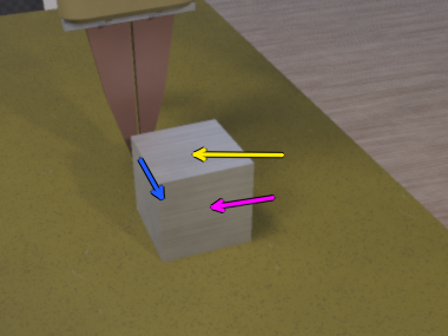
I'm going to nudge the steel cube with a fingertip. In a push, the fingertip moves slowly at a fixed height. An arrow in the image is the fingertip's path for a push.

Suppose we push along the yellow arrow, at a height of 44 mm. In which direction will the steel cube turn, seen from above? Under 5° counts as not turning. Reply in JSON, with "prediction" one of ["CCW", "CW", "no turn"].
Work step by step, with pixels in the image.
The push goes from [282, 155] to [195, 154].
In the image, it goes mostly left.
The center of mass is at [190, 188]. Projected to the push's height, it's at [189, 170].
The push's line passes above the center of mass.
Pushing left, above the center of mass, turns it counterclockwise.
Answer: {"prediction": "CCW"}
